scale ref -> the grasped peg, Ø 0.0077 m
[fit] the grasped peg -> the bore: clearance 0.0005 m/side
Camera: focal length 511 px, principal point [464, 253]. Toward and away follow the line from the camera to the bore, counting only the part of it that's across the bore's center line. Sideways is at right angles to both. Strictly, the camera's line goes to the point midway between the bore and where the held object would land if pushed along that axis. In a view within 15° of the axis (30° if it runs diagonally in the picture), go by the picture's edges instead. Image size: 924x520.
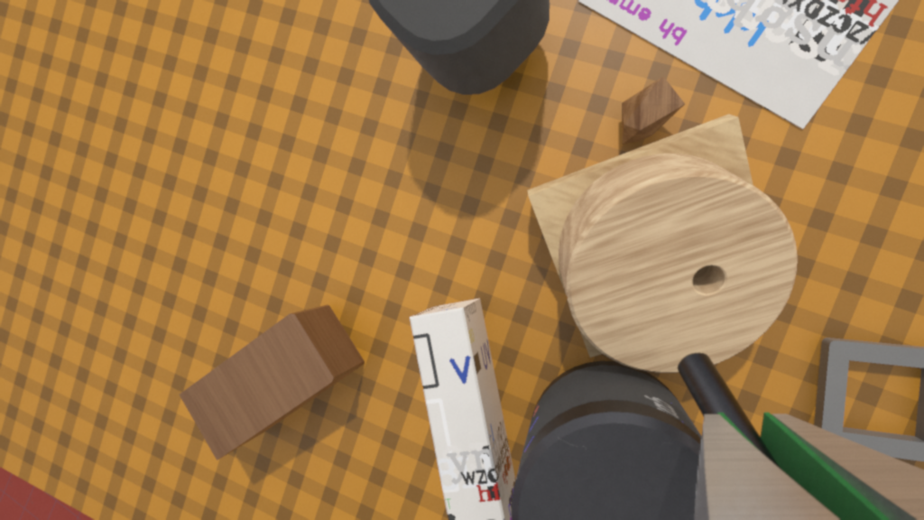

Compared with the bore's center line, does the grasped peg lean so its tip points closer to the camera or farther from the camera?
closer
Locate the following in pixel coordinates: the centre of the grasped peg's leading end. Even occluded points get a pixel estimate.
[692, 361]
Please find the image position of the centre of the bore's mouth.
[709, 280]
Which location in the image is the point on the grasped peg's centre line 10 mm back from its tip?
[712, 395]
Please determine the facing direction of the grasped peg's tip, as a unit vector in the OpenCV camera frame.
[-0.09, -0.58, 0.81]
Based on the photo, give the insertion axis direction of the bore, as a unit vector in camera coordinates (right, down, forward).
[0.07, -0.39, 0.92]
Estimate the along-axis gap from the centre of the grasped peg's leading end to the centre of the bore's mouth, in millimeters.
26.8
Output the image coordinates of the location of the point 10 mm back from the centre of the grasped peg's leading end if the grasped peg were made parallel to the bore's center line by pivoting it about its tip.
[707, 388]
